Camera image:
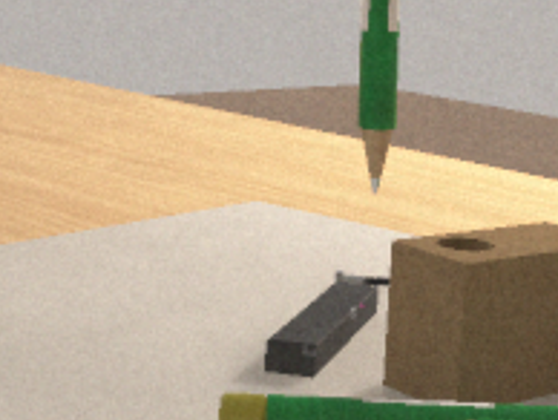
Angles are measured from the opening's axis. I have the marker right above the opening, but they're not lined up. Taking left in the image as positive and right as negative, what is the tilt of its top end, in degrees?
2°

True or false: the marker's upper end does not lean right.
true

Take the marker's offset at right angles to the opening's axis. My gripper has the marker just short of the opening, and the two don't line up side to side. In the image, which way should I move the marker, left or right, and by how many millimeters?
Right, 29.1 mm
